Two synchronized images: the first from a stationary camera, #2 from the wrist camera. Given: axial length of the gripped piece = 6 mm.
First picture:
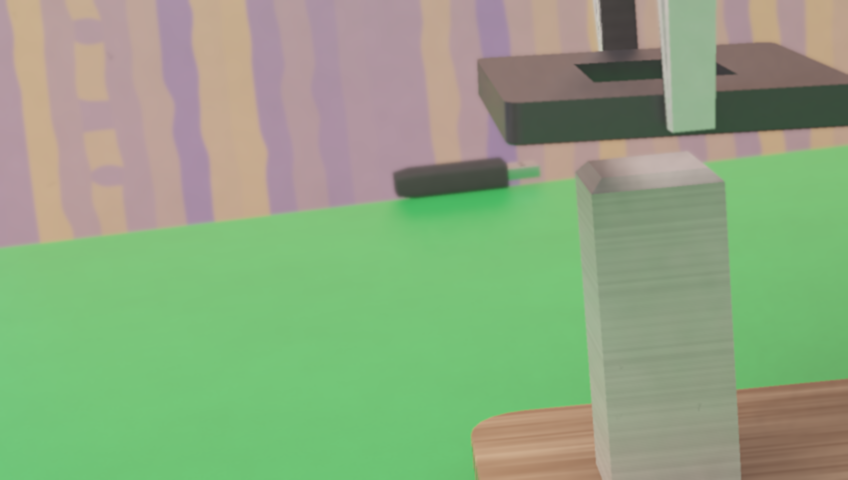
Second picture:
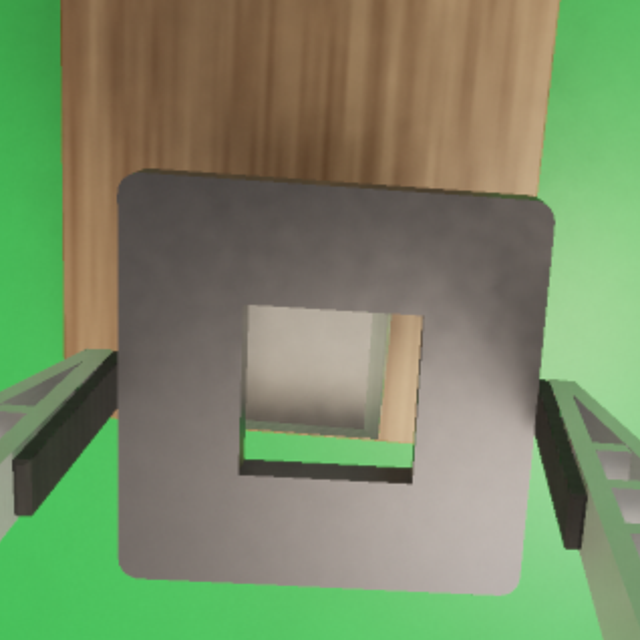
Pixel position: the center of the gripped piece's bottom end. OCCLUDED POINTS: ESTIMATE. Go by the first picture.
(653, 108)
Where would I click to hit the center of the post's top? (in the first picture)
(646, 164)
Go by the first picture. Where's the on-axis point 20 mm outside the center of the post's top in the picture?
(637, 36)
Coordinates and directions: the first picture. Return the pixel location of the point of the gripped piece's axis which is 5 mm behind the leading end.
(652, 76)
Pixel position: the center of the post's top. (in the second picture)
(306, 367)
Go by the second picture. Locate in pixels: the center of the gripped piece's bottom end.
(332, 383)
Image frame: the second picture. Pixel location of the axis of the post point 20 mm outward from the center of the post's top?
(289, 416)
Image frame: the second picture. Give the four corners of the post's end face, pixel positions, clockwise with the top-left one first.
(247, 302), (372, 312), (363, 429), (242, 419)
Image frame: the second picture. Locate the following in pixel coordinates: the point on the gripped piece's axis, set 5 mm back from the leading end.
(330, 394)
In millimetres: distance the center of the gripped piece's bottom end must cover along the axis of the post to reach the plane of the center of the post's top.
9 mm
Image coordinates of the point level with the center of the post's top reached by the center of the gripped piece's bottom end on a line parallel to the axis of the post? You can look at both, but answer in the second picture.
(337, 362)
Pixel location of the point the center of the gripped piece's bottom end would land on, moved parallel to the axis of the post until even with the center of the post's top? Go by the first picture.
(656, 167)
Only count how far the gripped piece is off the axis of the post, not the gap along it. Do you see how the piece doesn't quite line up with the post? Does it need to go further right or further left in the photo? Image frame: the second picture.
It needs to go further left.
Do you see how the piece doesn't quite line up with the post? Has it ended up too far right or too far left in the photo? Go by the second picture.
It's ended up too far right.
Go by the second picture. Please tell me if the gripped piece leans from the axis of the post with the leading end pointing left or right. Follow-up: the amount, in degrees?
left, 1°
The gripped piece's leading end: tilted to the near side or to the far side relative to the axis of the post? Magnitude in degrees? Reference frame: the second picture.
far side, 3°
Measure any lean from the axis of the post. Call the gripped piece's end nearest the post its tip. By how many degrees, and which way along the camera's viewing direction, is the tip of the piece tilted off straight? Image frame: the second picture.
3° away from the camera
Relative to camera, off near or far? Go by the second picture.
Near
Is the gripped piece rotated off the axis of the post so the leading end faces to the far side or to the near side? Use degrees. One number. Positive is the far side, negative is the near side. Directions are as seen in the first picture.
1
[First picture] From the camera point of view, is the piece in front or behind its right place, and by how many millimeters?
In front, 4 mm
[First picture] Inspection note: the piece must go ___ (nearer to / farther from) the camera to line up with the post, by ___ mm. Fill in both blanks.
Farther from, 4 mm
